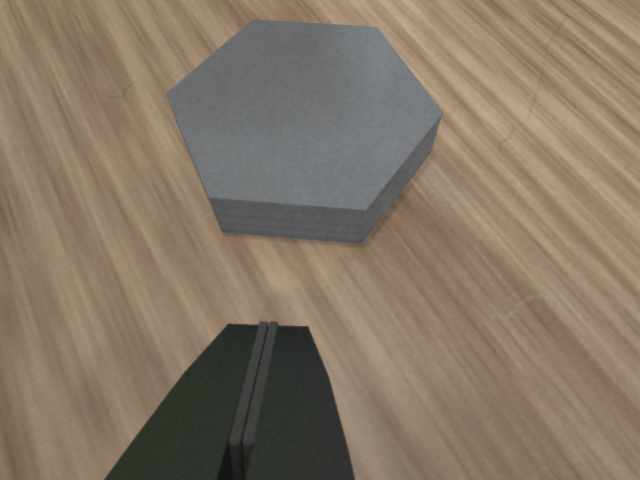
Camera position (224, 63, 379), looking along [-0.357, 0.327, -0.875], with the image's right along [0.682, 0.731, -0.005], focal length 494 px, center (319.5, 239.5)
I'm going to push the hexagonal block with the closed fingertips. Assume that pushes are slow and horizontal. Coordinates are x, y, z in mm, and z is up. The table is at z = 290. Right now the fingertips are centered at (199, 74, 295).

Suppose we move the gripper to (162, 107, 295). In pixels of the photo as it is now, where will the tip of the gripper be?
(274, 125)

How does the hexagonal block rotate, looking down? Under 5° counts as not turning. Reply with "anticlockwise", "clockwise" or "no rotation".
clockwise
